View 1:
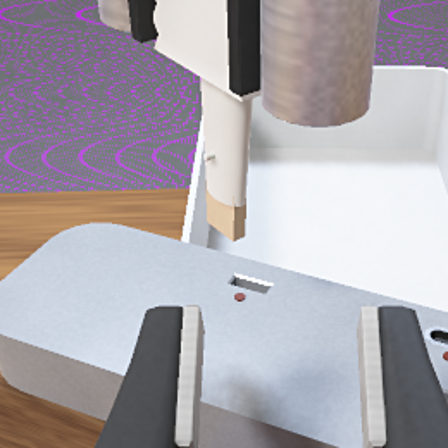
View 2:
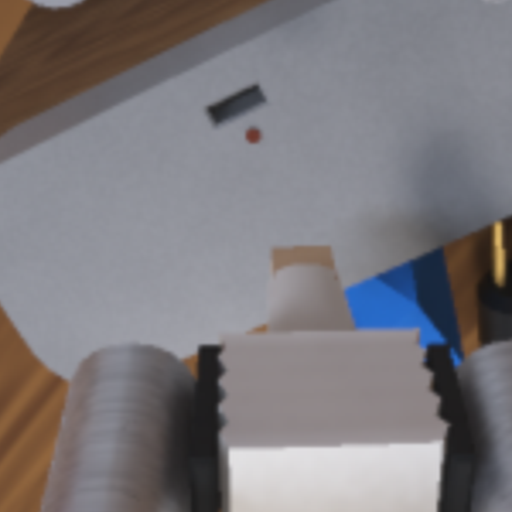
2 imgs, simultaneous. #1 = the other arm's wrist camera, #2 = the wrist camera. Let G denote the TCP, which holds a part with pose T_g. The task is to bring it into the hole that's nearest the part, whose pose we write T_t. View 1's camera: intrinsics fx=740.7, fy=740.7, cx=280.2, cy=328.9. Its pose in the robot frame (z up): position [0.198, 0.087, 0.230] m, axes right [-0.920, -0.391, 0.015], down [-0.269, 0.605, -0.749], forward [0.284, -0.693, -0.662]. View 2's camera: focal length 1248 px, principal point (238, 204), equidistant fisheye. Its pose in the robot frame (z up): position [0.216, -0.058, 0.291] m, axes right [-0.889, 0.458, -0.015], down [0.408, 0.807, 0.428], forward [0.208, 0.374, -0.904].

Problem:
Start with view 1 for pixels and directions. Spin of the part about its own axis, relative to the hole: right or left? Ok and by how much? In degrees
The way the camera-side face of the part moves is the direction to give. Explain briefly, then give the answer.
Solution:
Across its leading end, its midline runs from (219, 232) to (231, 227)
Matched to the hole, that would run from (222, 233) to (229, 225)
So it's rolled about 27° left
=> 27 deg left

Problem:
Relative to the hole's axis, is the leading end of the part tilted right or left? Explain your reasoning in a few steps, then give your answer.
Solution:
Leading end at (225, 229)
30 mm back along its center line: (226, 31)
If it were straight, that would be at (217, 30)
The difference has a component of 9.0 px right
At about 7.96 px/mm, that's 9.0 / 7.96 = 1.1 mm
Its tail end leans asin(1.1 / 30) = 2° that way, so its leading end points left
=> left

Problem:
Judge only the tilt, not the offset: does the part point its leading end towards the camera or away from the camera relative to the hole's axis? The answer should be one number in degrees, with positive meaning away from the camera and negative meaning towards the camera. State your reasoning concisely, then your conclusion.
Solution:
Leading end at (225, 229)
30 mm back along its center line: (226, 31)
If it were straight, that would be at (217, 30)
The difference has a component of 1.6 px towards the camera
At about 2.87 px/mm, that's 1.6 / 2.87 = 0.6 mm
Its tail end leans asin(0.6 / 30) = 1° that way, so its leading end points away from the camera
=> 1

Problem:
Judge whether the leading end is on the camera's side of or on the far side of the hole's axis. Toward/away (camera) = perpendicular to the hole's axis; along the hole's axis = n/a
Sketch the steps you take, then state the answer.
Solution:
View 1: leading end at (225, 229), hole at (250, 283)
View 2: leading end at (300, 254), hole at (236, 105)
Let g be the gap along the axis, d the offset away from view 1's camera, and s the offset to the right in view 1
s ≈ -3.8 mm
In view 1 it looks 8.3 mm out along the axis: 0.79 g + 0.62 d + 0.01 s = 8.3
In view 2 it looks 8.0 mm across the axis (right is positive): -0.83 d + 0.56 s = 8.0
Solving: g = 20.1 mm, d = -12.2 mm
=> camera's side
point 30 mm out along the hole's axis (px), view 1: (248, 132)
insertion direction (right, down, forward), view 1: [-0.01, 0.75, 0.66]
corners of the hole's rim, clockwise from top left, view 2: (206, 108), (257, 84), (266, 101), (216, 126)
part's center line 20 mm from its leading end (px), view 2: (314, 345)
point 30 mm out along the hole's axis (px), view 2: (231, 209)
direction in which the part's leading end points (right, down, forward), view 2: [-0.02, -0.41, 0.91]
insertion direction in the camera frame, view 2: [0.02, -0.43, 0.90]
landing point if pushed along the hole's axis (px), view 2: (296, 181)
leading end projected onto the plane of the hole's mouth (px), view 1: (229, 328)
